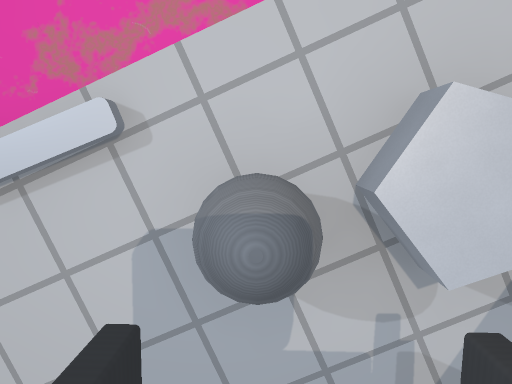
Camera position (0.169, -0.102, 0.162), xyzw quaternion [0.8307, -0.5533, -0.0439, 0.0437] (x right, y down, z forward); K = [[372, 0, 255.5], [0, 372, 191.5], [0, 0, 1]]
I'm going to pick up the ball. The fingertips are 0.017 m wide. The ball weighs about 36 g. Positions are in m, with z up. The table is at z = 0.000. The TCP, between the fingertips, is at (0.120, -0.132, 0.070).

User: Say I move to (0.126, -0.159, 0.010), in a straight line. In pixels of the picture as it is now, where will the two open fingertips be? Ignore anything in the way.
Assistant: (251, 290) and (450, 295)

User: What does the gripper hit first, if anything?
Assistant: The ball

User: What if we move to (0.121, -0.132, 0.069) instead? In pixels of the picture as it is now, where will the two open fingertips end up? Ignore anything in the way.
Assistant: (143, 355) and (461, 363)

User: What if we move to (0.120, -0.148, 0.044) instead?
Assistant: (210, 334) and (464, 341)

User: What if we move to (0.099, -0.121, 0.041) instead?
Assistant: (118, 353) and (360, 359)
